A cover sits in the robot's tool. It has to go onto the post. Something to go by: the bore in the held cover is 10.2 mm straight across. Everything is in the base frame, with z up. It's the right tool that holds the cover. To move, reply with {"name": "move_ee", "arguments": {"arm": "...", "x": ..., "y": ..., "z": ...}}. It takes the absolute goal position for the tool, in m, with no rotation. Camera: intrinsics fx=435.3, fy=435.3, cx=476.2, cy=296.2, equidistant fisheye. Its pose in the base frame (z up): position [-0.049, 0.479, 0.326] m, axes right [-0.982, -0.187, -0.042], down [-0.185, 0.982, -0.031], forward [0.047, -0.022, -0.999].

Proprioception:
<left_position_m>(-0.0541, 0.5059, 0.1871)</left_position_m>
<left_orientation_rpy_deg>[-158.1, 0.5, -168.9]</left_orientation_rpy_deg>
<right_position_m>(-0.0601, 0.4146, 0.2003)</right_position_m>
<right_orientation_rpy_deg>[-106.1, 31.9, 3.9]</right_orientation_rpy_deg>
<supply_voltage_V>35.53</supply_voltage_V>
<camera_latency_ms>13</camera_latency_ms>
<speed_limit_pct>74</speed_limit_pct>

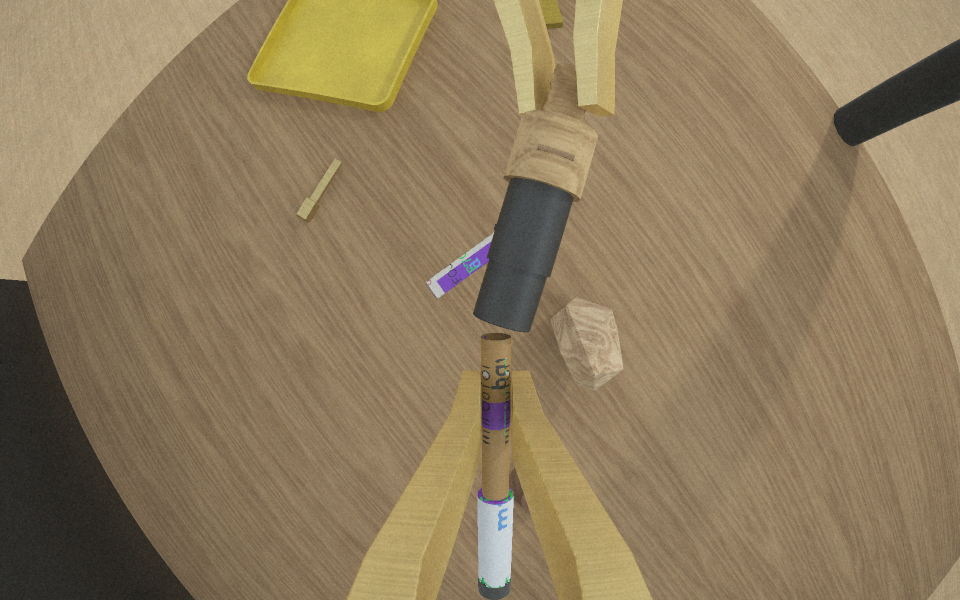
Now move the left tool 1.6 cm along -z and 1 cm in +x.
{"name": "move_ee", "arguments": {"arm": "left", "x": -0.0441, "y": 0.5059, "z": 0.1711}}
